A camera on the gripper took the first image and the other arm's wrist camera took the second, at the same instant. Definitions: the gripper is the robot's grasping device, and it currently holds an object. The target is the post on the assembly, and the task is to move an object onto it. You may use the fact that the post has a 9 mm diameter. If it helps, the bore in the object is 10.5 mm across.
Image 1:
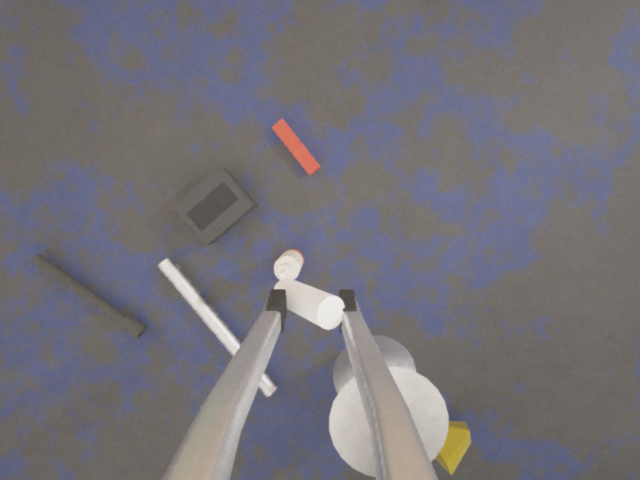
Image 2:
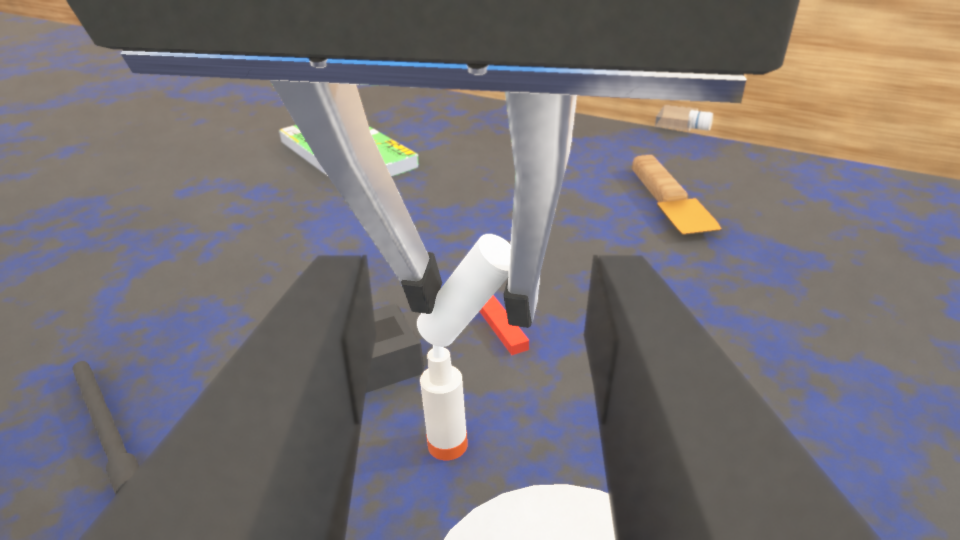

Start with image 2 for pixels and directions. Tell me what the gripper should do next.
Swing the object's back end 31° left and 15° to the far side, pivoting on its leading end. Shift the object 0.72 cm to the far side. Then slide it straight on.

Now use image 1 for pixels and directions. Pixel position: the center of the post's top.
[282, 275]

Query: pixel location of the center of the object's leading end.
[285, 291]

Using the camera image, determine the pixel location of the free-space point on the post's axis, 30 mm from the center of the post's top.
[274, 288]

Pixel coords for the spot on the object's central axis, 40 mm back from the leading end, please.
[329, 311]

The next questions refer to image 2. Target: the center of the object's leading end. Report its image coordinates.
[435, 329]

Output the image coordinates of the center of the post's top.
[436, 338]

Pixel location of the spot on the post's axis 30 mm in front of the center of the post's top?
[429, 268]

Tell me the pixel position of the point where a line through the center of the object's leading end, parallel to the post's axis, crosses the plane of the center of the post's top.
[437, 351]

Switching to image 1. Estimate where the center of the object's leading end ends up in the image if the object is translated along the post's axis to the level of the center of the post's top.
[287, 287]
